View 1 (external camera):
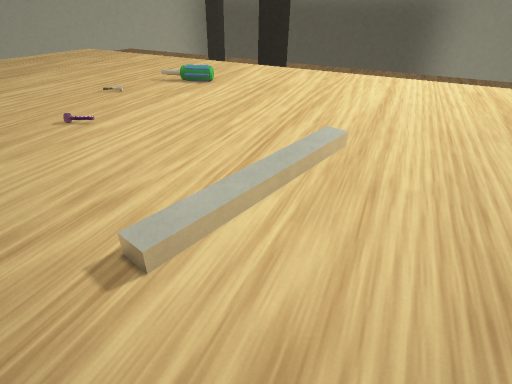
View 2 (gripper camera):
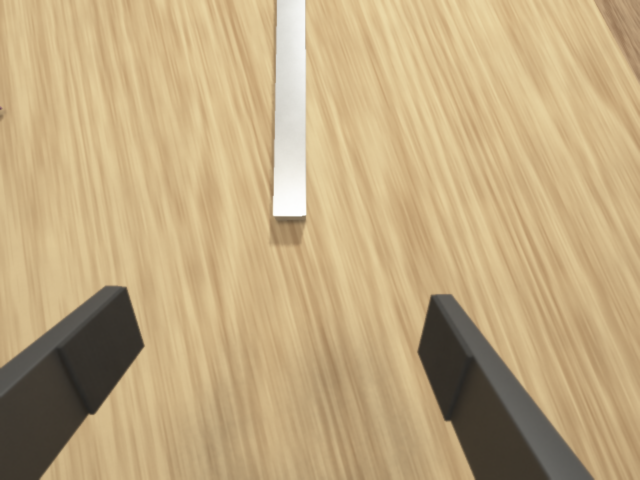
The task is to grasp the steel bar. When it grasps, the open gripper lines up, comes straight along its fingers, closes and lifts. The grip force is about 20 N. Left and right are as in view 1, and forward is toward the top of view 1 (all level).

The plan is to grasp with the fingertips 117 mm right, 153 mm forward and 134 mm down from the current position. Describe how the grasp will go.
It's held firmly, and lifts cleanly.
